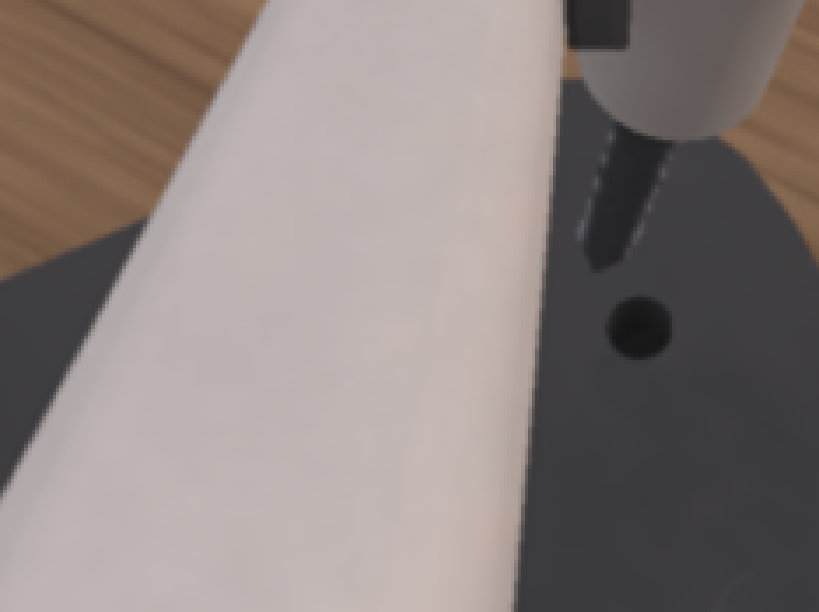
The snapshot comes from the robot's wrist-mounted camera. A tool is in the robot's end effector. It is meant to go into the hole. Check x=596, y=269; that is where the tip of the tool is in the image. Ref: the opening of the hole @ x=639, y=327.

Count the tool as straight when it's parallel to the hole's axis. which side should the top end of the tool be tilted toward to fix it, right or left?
left
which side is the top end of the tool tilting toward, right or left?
right
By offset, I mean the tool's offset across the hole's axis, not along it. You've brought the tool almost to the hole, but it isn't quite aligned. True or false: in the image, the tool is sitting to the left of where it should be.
True
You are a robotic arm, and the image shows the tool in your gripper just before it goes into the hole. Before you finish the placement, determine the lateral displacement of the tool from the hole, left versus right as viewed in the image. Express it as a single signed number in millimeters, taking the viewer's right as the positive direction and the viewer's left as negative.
-2.1 mm
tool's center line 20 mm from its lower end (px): x=650, y=119
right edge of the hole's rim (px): x=673, y=322
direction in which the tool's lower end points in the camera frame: [-0.20, 0.49, 0.85]
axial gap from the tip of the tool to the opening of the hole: 9.4 mm
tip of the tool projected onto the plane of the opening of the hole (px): x=605, y=326
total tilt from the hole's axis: 11°
